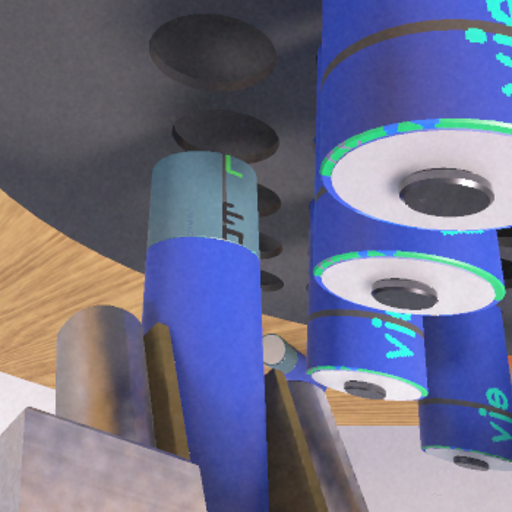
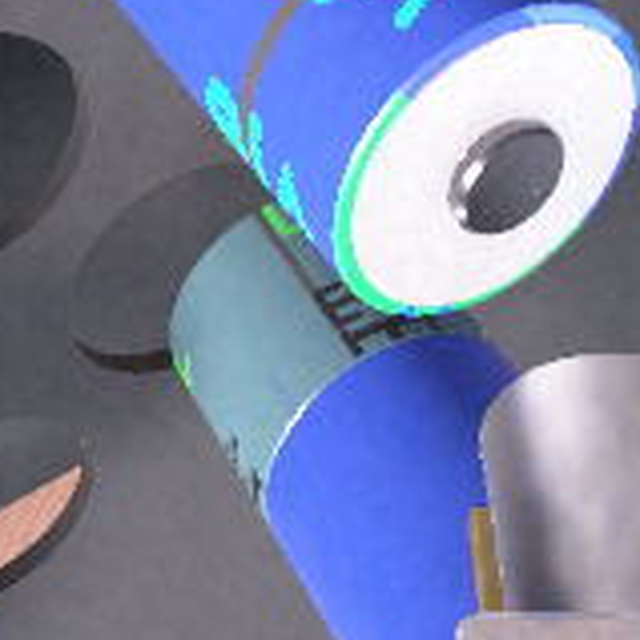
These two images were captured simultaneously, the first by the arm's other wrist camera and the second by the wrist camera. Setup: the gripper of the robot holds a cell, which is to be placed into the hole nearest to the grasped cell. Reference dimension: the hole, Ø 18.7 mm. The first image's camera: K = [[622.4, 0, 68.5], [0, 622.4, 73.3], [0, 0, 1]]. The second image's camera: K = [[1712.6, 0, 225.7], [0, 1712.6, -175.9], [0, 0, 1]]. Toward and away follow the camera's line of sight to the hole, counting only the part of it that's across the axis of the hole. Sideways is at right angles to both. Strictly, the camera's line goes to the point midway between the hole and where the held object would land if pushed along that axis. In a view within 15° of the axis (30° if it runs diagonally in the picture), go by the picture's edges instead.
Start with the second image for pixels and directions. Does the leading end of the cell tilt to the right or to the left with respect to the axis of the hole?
Right
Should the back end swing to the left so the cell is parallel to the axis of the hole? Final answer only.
No
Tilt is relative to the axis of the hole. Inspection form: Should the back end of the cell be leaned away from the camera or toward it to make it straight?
The back end should be leaned 6° away from the camera.
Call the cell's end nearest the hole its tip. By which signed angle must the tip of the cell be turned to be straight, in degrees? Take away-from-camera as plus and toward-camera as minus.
-6°
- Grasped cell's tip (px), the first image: (203, 174)
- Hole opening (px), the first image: (224, 138)
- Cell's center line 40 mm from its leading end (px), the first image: (199, 425)
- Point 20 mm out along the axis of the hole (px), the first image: (211, 245)
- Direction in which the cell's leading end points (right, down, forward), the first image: [0.14, -0.80, 0.59]
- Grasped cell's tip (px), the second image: (287, 296)
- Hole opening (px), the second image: (187, 270)
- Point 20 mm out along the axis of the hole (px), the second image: (332, 474)
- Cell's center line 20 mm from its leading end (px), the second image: (430, 501)
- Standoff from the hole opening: 6 mm
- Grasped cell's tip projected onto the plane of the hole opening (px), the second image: (248, 246)
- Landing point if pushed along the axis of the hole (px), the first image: (207, 147)
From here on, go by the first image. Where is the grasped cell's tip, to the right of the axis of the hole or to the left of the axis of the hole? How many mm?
Left, 3 mm
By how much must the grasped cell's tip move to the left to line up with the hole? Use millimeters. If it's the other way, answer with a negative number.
-3
